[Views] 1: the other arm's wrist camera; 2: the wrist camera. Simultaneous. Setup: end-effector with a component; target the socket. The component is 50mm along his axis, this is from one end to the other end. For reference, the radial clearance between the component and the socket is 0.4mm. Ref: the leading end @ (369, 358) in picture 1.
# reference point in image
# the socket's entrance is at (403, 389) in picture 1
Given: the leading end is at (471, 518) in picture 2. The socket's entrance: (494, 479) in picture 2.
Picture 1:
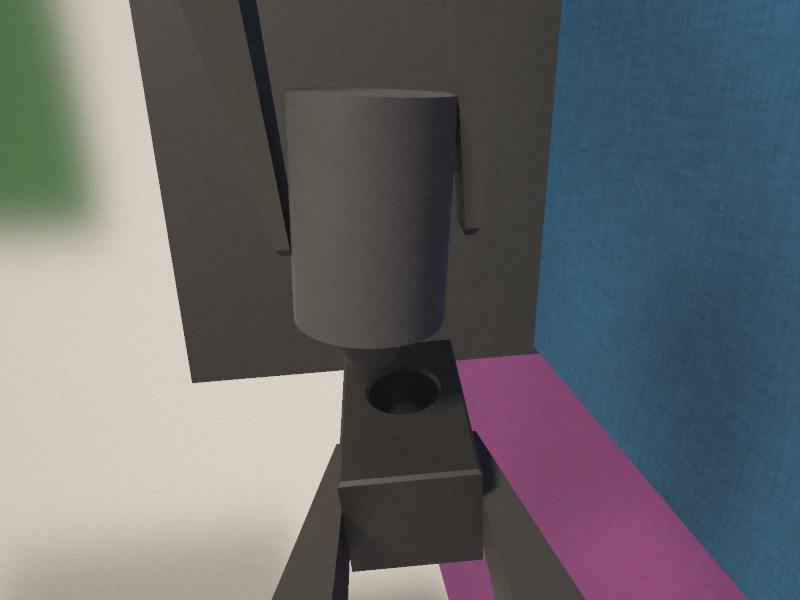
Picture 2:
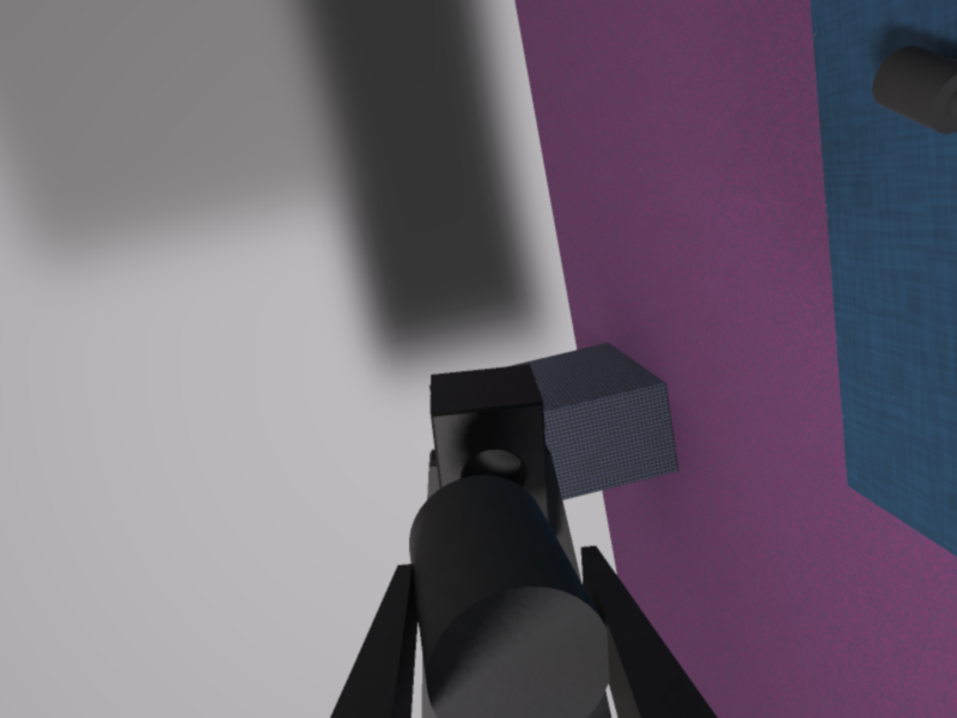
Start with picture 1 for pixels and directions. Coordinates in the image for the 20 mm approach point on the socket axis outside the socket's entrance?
(395, 307)
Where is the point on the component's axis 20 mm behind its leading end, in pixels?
(370, 262)
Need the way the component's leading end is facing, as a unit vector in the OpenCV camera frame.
[-0.03, 0.92, 0.38]
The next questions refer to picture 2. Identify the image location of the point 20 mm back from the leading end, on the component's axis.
(487, 566)
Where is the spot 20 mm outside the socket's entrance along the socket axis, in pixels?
(502, 530)
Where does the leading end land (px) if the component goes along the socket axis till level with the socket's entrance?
(469, 492)
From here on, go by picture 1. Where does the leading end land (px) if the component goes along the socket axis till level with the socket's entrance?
(374, 400)
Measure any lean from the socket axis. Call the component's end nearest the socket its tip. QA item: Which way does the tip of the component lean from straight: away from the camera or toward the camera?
The tip leans 6° toward the camera.
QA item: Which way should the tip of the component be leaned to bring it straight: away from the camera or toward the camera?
The tip should be leaned 6° away from the camera.
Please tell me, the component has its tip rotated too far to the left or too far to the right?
Too far to the left.
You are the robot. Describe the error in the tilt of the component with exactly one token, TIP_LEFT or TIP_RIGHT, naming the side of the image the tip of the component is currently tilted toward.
TIP_LEFT
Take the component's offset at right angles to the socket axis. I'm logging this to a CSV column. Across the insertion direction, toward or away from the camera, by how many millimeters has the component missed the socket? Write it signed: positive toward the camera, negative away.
2.6
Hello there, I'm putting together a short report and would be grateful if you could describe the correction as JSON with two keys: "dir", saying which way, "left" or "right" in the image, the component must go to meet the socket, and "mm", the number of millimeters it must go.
{"dir": "right", "mm": 6.3}
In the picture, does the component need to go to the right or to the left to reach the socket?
It needs to go to the right.
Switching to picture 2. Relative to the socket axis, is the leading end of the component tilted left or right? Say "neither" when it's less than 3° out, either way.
left
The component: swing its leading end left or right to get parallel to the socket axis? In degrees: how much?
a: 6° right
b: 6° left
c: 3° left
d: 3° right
a
